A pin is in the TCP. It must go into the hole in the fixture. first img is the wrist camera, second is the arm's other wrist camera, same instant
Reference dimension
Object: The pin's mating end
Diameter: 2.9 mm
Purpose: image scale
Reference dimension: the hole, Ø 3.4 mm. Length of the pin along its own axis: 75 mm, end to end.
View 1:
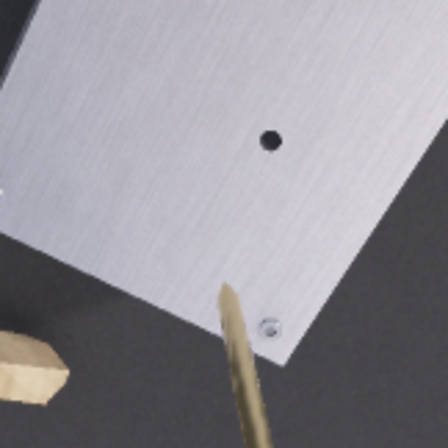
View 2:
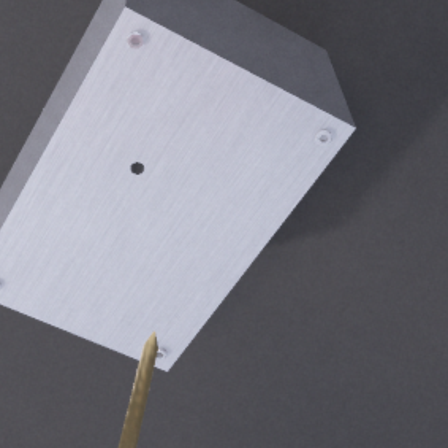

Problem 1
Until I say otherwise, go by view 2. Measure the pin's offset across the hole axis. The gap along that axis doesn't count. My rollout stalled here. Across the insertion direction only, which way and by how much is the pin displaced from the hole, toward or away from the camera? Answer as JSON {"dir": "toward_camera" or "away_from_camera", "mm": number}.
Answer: {"dir": "away_from_camera", "mm": 4.5}
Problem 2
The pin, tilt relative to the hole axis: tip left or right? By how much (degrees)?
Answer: Right, 8 deg
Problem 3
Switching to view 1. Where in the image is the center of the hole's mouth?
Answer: (270, 140)
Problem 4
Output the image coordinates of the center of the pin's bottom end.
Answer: (224, 283)
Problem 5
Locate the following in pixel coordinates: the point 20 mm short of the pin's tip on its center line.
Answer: (243, 372)
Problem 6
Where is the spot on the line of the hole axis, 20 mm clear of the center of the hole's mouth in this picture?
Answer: (268, 201)
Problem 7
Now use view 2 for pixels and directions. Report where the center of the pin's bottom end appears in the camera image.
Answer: (154, 331)
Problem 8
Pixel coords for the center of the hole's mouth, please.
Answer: (137, 168)
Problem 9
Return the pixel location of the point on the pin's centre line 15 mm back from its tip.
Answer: (140, 390)
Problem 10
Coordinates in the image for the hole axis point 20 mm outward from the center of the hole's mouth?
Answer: (134, 216)
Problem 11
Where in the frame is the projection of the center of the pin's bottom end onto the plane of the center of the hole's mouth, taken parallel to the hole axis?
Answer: (157, 184)
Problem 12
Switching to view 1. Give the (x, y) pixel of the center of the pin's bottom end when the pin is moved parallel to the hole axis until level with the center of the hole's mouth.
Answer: (238, 111)
